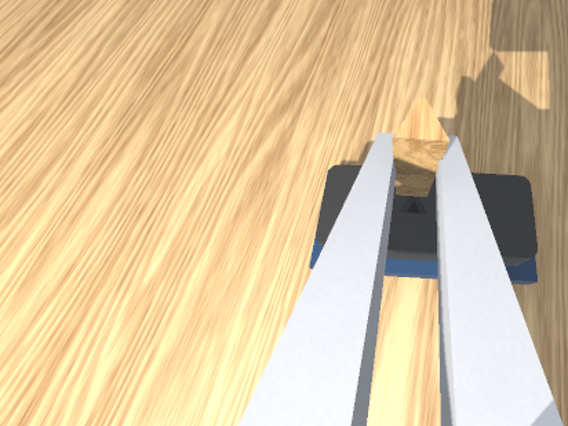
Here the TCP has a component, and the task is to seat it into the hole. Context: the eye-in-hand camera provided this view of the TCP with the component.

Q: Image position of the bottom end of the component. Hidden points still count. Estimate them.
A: [411, 187]
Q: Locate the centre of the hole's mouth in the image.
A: [413, 205]
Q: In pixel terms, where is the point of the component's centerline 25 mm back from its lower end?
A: [414, 171]
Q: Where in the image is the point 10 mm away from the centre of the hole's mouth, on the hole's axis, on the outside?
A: [414, 198]
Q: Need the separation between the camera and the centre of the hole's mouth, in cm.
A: 16.4 cm
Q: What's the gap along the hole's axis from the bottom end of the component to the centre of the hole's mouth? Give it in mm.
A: 29 mm
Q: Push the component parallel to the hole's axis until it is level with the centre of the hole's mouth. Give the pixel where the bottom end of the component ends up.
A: [411, 209]
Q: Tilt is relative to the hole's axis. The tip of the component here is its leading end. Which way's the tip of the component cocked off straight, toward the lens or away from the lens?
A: Away
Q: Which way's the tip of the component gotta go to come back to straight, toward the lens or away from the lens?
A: Toward
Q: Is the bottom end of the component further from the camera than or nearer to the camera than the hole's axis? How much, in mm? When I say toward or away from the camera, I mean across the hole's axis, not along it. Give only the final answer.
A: 2 mm nearer
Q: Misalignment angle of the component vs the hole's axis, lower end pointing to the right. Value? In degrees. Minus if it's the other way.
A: -1
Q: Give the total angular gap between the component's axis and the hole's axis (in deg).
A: 9
